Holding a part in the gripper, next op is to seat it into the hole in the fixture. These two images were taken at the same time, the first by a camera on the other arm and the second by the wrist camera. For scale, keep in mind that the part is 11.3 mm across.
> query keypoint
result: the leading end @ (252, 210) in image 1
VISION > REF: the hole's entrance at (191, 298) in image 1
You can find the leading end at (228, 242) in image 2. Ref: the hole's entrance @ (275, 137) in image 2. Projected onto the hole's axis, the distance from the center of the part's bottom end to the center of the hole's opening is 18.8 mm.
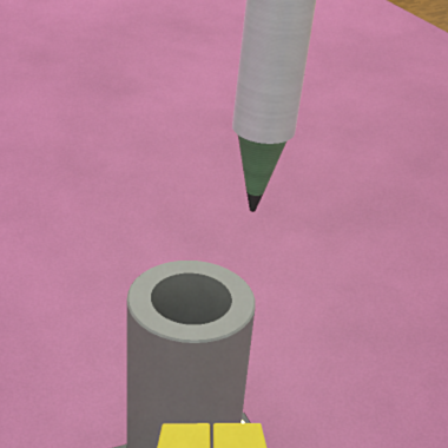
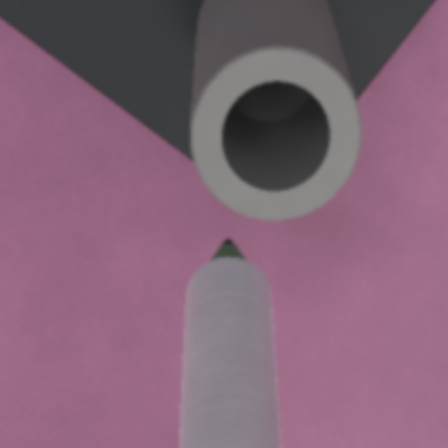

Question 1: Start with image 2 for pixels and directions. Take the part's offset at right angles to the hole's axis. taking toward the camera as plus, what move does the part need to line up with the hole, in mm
+8.3 mm
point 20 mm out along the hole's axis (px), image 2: (280, 182)
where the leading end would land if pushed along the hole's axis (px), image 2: (227, 196)
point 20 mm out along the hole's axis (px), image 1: (196, 214)

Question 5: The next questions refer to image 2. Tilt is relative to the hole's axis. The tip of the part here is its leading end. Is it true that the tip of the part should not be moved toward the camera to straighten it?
Yes

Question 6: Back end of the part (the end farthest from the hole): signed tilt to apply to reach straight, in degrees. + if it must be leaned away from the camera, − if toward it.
-3°
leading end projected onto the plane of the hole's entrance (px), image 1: (244, 287)
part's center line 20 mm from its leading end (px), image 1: (265, 112)

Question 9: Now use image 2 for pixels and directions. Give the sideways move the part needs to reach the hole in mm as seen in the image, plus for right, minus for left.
+7.7 mm

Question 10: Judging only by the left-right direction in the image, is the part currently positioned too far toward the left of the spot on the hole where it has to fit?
Yes
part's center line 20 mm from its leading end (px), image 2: (228, 308)

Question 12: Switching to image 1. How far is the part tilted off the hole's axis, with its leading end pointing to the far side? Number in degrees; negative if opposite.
-3

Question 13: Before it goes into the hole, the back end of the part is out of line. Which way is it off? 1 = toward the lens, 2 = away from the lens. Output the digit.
2
